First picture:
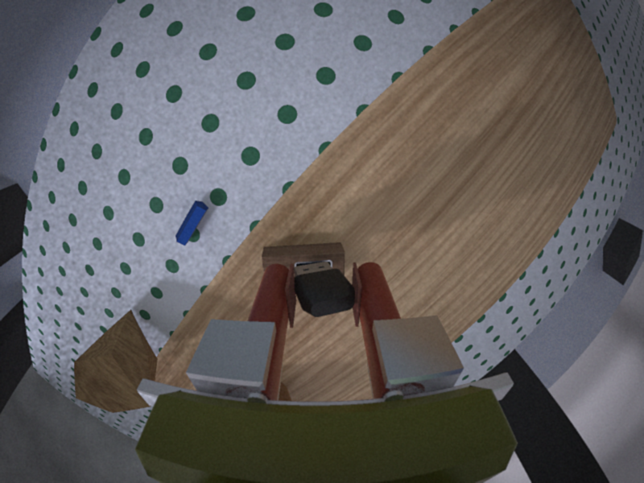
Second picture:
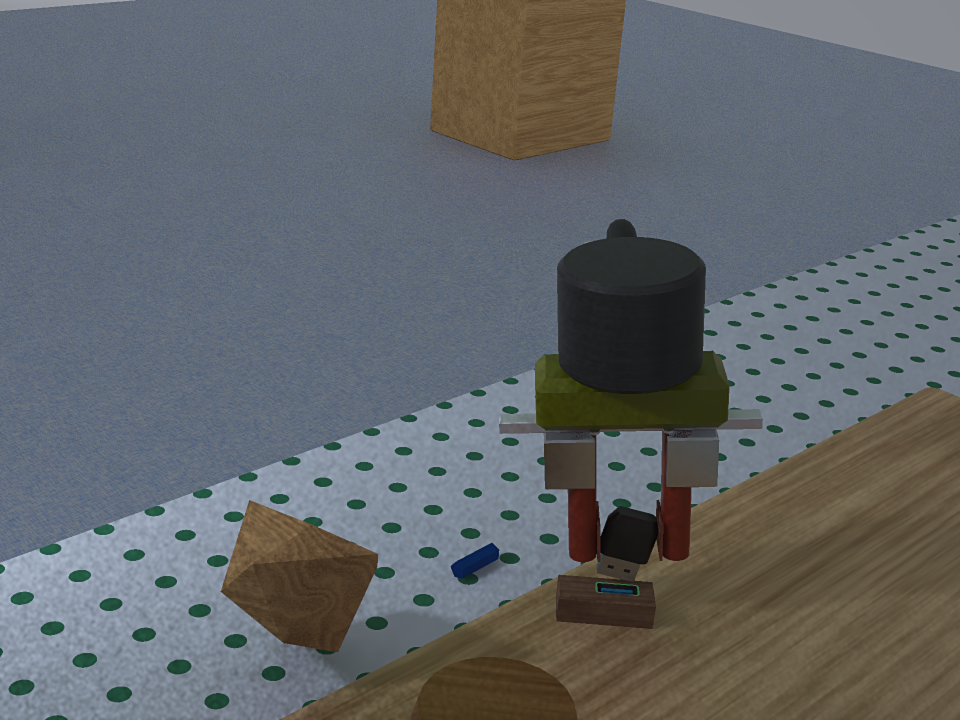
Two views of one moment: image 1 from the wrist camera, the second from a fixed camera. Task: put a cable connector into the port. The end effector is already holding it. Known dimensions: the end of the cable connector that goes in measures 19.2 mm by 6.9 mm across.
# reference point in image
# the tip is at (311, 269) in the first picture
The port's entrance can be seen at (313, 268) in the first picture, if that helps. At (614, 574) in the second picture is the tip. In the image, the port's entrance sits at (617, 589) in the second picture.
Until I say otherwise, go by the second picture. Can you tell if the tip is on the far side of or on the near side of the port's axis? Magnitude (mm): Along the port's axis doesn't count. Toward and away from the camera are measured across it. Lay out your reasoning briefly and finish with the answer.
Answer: The second picture: tip at (614, 574), port at (617, 589)
The first picture: tip at (311, 269), port at (313, 268)
Let g be the gap along the axis, d the offset away from the second picture's camera, and s the offset to the right in the second picture
s ≈ -2.1 mm
In the second picture it looks 7.0 mm out along the axis: 0.83 g + 0.56 d = 7.0
In the first picture it looks 0.4 mm out along the axis: 0.5 g - 0.84 d + 0.21 s = 0.4
Solving: g = 6.5 mm, d = 2.9 mm
=> far side, 2.9 mm
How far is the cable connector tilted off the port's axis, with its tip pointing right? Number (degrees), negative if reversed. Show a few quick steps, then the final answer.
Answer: Tip at (614, 574)
30 mm back along its center line: (633, 524)
If it were straight, that would be at (621, 523)
The difference has a component of 11.8 px right
At about 2.06 px/mm, that's 11.8 / 2.06 = 5.7 mm
Its back end leans asin(5.7 / 30) = 11° that way, so its tip points left
=> -11
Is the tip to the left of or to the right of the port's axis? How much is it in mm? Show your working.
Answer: Tip at (614, 574), port at (617, 589)
Gap along the axis ≈ 6.4 mm
Pushed straight in, it lands at (613, 585)
Its miss has a component of 4.3 px left
Scale that way ≈ 2.02 px/mm
Offset = 4.3 / 2.02 = 2.1 mm
=> left, 2.1 mm
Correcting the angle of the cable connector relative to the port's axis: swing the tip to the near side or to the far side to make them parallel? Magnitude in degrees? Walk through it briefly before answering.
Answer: Tip at (614, 574)
30 mm back along its center line: (633, 524)
If it were straight, that would be at (621, 523)
The difference has a component of 1.6 px to the far side
At about 1.07 px/mm, that's 1.6 / 1.07 = 1.5 mm
Its back end leans asin(1.5 / 30) = 3° that way, so its tip points to the near side
=> far side, 3°
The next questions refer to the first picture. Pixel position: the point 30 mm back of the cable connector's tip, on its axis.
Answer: (329, 299)
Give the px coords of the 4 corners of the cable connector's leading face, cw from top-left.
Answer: (293, 266), (327, 261), (327, 271), (294, 277)
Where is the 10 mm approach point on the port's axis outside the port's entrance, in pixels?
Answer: (315, 277)
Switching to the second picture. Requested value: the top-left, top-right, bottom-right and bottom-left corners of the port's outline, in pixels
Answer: (596, 582), (636, 586), (637, 595), (597, 591)
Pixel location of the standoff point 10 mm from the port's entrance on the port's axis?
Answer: (619, 572)
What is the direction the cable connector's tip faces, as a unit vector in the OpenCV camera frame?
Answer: [-0.26, 0.88, 0.39]
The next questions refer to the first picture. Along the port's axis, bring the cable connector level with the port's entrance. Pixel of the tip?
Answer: (310, 263)
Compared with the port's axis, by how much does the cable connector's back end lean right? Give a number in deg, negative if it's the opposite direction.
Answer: +11
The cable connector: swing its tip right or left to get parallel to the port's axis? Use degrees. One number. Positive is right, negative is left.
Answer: +11
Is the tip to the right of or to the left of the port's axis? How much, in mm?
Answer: left, 1.4 mm
